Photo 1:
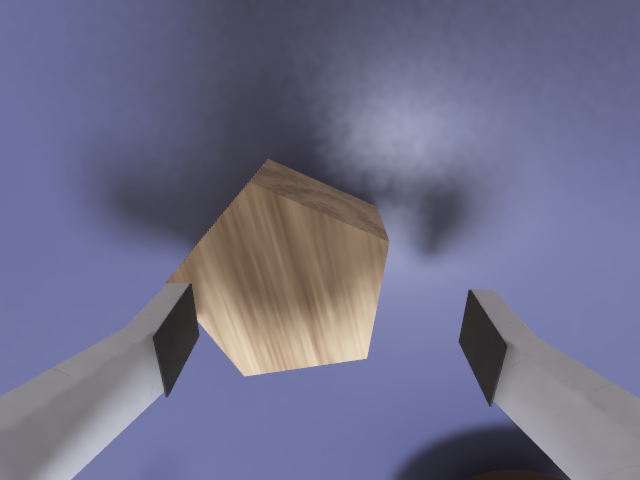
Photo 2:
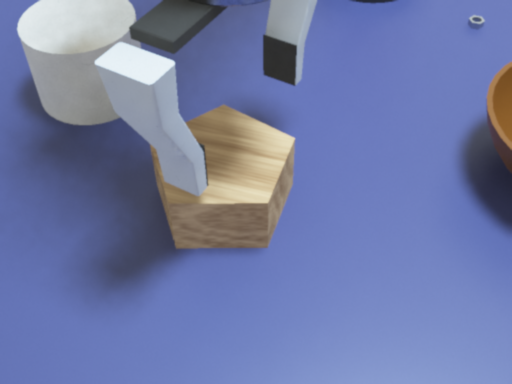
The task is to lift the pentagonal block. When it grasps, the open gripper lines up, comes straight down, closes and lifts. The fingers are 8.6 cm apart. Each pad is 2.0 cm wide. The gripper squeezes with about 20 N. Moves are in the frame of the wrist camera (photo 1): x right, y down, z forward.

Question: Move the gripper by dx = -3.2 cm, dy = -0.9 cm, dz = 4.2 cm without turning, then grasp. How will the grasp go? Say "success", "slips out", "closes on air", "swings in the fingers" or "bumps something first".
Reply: bumps something first

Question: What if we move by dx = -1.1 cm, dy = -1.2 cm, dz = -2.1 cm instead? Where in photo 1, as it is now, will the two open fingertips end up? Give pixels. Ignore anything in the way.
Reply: (128, 281) and (453, 287)

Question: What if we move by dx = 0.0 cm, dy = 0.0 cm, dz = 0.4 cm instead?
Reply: (199, 308) and (458, 314)

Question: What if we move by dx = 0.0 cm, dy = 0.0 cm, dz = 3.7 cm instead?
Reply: (225, 293) and (429, 298)

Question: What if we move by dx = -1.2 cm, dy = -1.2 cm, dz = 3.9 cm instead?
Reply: (198, 265) and (399, 269)

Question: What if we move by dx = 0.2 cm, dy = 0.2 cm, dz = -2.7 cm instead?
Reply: (169, 336) and (514, 345)

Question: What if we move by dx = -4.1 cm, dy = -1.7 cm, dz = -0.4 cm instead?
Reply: (61, 259) and (335, 264)

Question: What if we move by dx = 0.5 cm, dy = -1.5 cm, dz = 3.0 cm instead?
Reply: (234, 258) and (447, 262)
